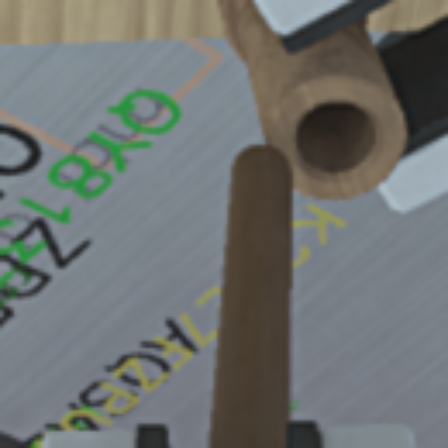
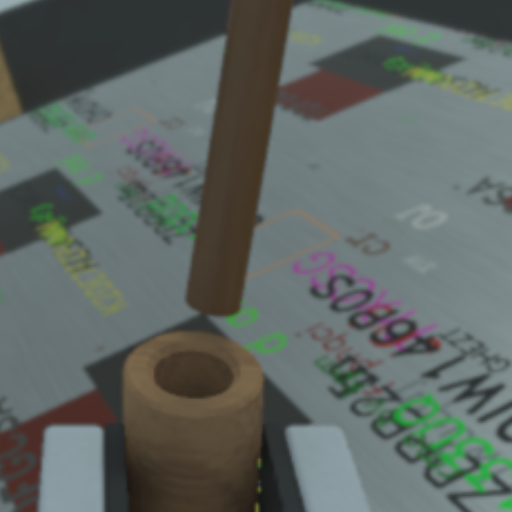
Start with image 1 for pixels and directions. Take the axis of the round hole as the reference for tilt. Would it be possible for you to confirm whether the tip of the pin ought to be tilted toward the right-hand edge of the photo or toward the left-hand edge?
It ought to be tilted toward the left-hand edge.
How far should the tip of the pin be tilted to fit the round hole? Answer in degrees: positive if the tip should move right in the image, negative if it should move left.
-6°
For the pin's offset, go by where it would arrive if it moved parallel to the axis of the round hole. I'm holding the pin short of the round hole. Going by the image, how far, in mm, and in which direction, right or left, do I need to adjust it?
7.4 mm, right
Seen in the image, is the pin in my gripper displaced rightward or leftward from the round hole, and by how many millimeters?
Leftward, 7.4 mm
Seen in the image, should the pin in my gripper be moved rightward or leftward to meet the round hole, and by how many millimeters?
Rightward, 7.4 mm
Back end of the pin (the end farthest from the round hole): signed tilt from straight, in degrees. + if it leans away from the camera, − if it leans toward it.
-6°
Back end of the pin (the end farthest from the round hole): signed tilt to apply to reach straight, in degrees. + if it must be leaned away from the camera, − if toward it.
6°
